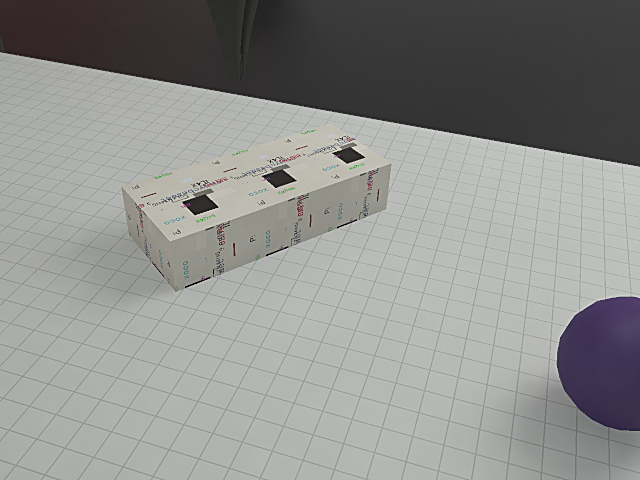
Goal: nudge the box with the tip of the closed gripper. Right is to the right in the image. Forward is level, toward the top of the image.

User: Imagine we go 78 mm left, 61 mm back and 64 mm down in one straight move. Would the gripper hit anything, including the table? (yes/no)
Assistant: no
